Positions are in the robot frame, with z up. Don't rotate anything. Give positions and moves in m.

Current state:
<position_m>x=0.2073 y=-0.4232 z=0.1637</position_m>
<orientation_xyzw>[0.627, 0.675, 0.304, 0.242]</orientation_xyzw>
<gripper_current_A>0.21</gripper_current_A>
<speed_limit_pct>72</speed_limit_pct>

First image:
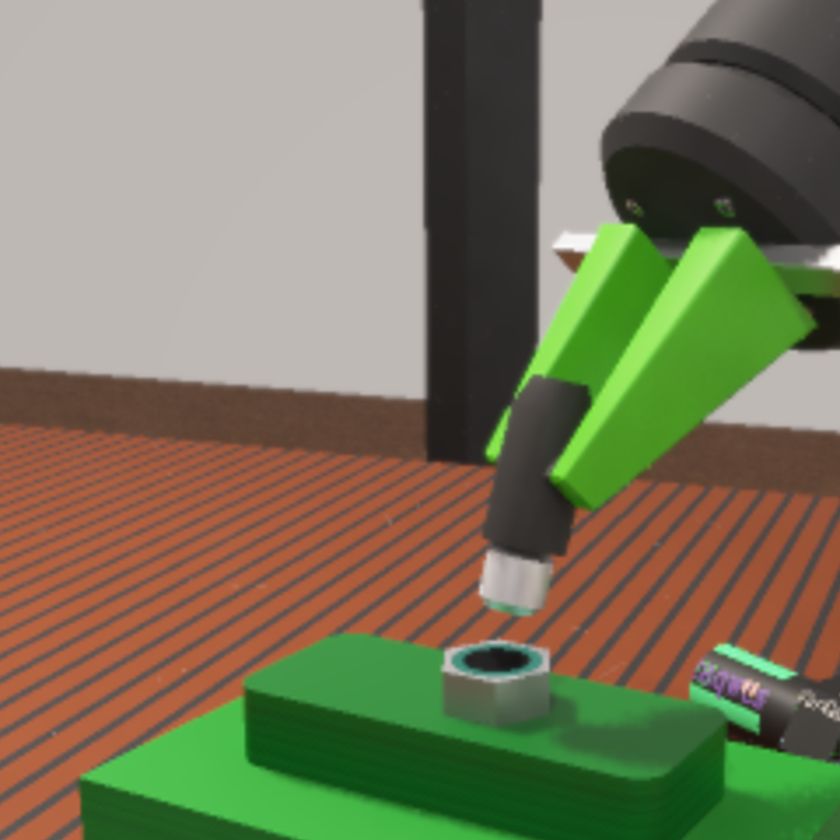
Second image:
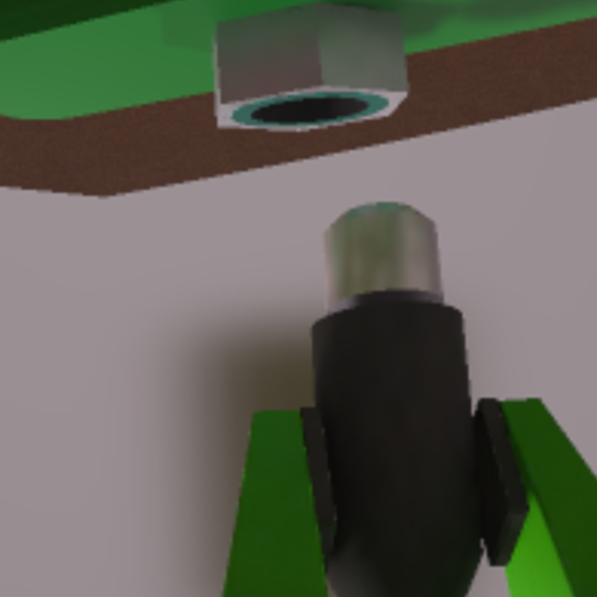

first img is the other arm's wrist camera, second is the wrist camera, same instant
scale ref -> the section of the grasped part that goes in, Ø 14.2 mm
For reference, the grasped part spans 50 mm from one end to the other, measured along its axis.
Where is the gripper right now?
x=0.2073 y=-0.4232 z=0.1637
